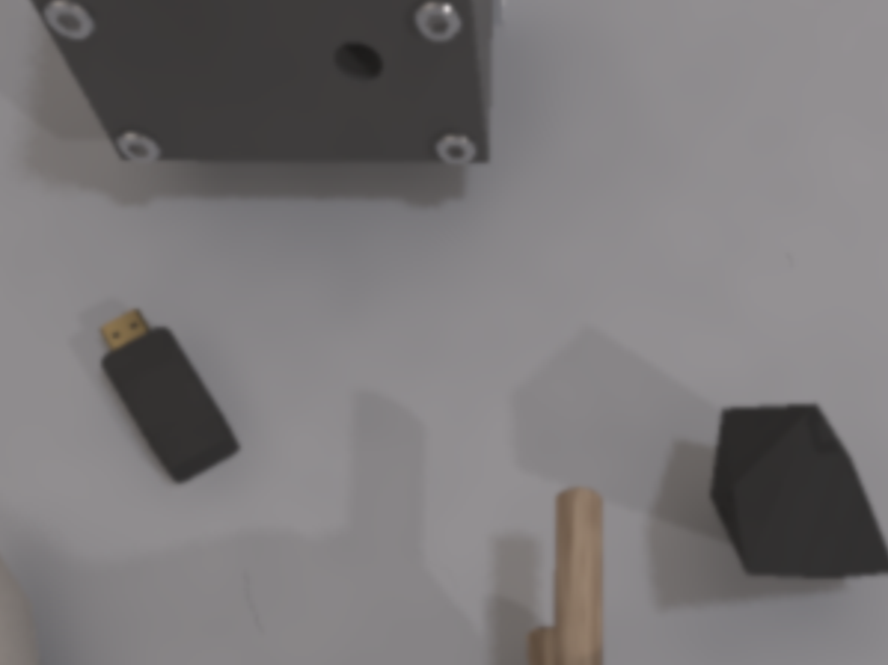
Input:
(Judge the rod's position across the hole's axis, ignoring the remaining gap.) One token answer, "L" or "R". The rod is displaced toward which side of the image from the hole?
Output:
R

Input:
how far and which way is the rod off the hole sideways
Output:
37 mm right

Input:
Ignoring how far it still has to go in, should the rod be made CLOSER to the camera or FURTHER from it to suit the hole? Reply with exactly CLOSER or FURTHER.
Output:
CLOSER
